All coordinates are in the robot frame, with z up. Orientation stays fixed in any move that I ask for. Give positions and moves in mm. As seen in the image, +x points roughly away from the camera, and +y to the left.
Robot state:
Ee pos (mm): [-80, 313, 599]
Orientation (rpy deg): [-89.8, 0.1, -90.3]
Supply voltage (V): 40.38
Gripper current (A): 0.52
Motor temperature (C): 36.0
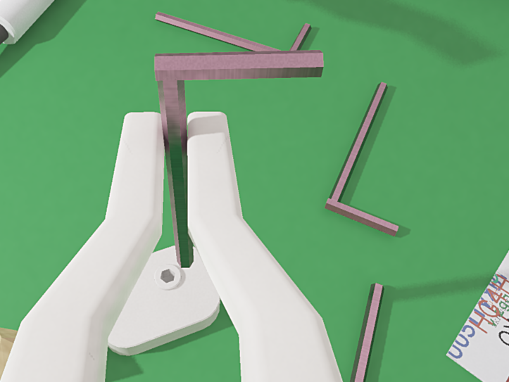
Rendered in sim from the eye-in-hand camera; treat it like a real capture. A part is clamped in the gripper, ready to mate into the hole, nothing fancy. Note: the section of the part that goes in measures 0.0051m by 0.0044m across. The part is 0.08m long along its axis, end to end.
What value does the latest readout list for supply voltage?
40.38 V

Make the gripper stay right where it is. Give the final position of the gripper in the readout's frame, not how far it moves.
[-80, 313, 599]
